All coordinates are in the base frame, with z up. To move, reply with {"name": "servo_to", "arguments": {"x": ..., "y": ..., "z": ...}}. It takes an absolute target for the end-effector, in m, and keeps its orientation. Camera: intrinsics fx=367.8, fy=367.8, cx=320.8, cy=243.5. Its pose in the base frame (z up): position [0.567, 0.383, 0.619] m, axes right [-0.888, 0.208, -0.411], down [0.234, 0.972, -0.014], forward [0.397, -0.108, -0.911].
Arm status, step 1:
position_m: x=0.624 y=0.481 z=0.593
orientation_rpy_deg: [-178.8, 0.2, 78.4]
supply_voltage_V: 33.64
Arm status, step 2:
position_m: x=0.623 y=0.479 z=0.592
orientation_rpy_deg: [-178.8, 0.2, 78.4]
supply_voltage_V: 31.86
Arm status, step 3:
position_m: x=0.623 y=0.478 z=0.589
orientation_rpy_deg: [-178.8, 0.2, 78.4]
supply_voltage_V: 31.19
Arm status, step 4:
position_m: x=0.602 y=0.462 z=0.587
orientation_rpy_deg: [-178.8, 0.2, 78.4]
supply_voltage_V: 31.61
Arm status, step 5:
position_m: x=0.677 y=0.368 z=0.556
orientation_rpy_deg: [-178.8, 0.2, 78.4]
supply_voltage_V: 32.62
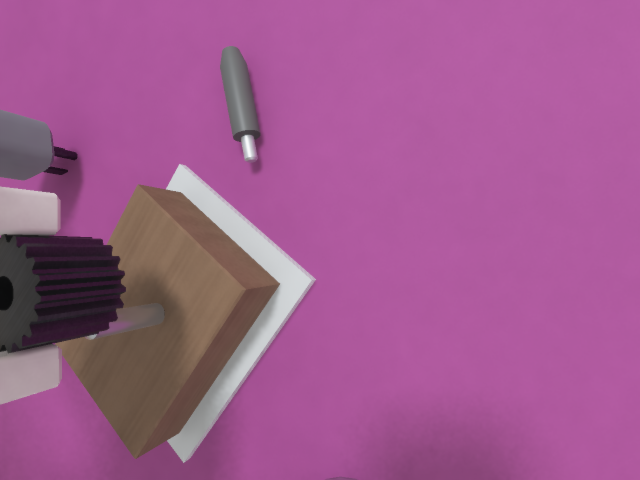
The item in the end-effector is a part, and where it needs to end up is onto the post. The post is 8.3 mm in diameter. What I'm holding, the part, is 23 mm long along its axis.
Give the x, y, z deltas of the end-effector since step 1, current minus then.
x=0.053 y=-0.113 z=-0.037

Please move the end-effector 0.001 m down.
{"name": "servo_to", "arguments": {"x": 0.677, "y": 0.368, "z": 0.555}}
